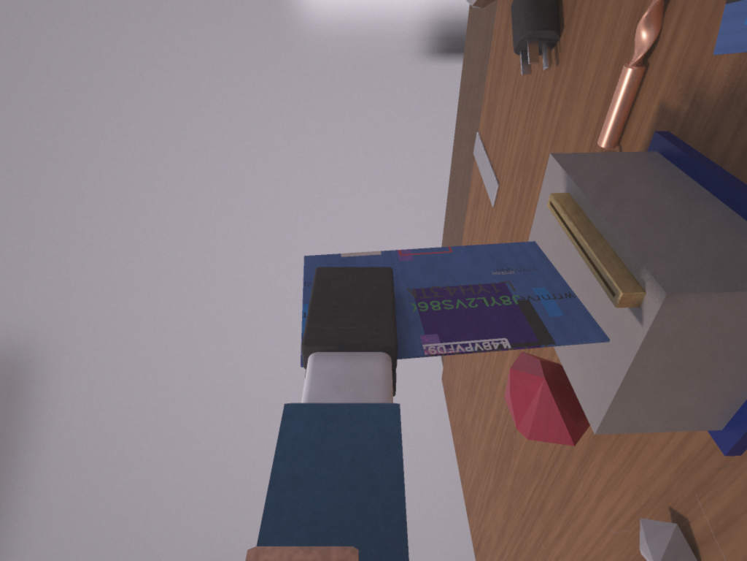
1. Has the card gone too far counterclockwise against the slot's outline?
Yes
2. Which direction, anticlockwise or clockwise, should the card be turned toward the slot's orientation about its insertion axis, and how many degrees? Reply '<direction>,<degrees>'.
clockwise,3
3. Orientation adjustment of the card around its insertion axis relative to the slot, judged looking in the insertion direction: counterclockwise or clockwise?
clockwise
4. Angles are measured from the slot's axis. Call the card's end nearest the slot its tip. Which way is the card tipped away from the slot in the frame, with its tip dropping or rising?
rising
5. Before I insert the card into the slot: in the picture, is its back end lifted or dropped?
Dropped
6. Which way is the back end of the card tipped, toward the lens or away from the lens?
Toward the lens
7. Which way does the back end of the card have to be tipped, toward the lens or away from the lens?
Away from the lens
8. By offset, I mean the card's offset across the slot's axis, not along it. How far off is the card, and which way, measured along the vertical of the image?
13.6 mm toward the bottom
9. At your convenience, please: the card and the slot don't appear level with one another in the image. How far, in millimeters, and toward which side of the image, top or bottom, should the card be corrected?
Toward the top, 13.6 mm
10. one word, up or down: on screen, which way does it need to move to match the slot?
up
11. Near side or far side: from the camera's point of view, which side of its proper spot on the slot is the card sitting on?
Near side
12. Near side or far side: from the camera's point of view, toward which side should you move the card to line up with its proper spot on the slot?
Far side
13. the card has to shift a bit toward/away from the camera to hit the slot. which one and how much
away, 1.7 mm
